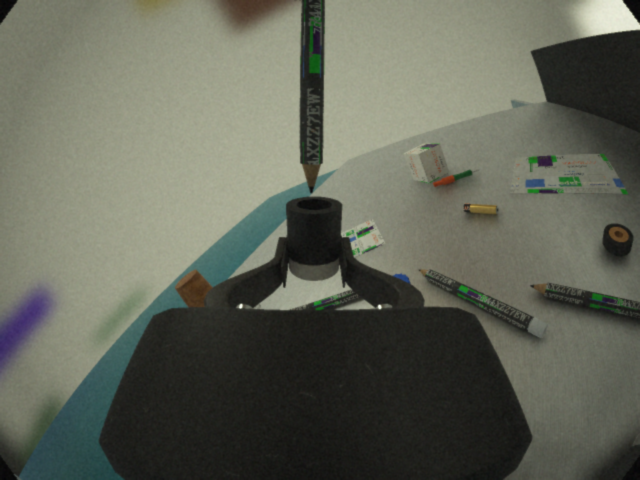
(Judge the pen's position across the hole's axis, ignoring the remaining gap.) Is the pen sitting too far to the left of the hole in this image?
Yes
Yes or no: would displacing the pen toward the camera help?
Yes
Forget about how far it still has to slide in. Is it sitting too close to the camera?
No
